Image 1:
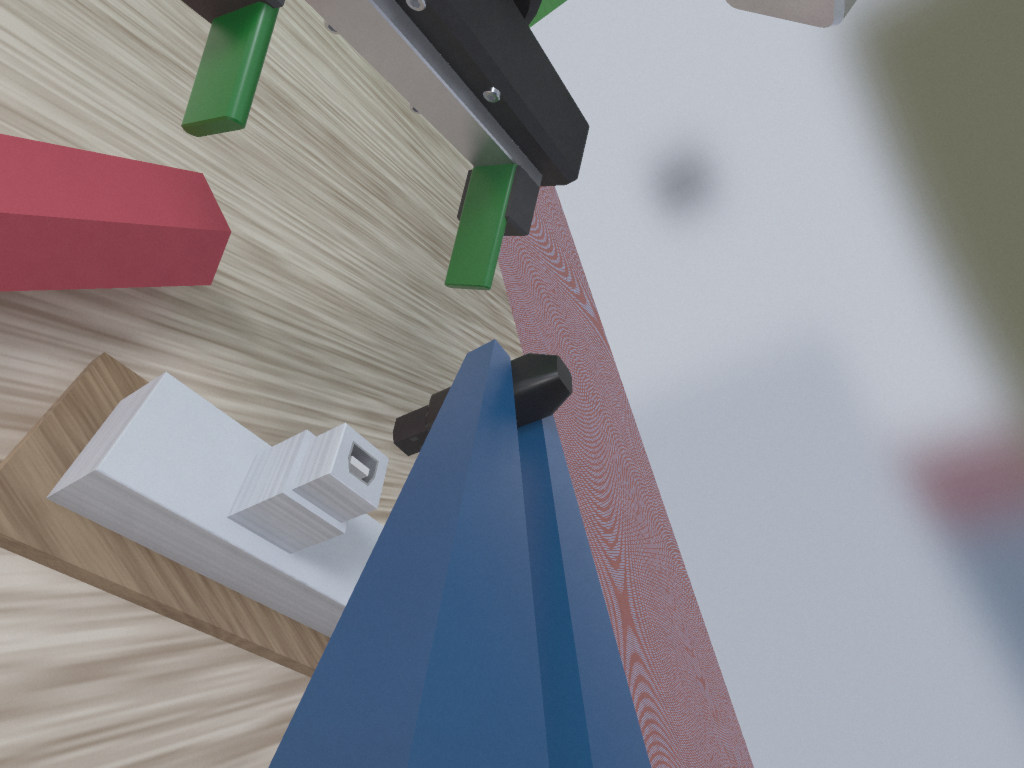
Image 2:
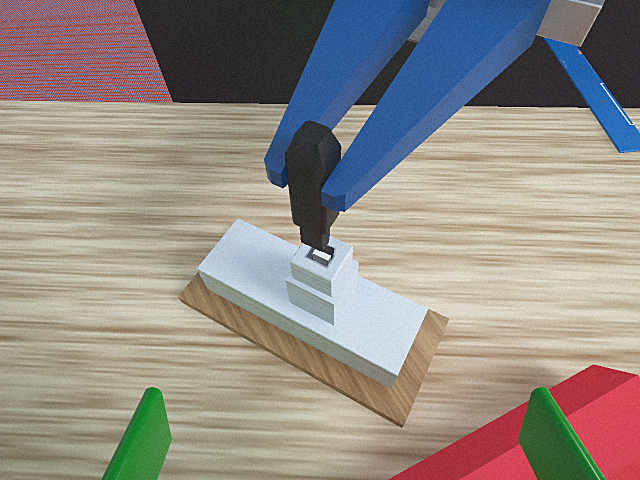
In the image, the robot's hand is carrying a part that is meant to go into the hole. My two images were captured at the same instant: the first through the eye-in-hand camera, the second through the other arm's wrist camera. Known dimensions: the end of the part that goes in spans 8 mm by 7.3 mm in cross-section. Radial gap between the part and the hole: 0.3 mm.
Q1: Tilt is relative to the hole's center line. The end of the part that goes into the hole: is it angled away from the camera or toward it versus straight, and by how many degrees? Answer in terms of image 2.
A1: Toward the camera, 2°

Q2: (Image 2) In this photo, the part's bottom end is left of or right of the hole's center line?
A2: left

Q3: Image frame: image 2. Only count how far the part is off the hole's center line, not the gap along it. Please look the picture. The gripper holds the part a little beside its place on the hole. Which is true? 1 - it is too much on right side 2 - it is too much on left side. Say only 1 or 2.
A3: 2

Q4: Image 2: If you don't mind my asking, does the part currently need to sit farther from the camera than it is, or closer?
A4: farther

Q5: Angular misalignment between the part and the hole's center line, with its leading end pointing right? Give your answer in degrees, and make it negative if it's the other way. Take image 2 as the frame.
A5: 0
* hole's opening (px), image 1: (362, 464)
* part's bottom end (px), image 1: (403, 438)
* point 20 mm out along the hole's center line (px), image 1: (424, 438)
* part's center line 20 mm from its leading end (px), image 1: (469, 412)
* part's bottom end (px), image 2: (317, 239)
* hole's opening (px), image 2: (321, 253)
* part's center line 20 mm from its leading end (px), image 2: (315, 199)
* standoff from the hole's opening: 13.0 mm
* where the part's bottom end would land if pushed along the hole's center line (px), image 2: (318, 259)
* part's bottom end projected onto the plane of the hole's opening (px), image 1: (364, 456)
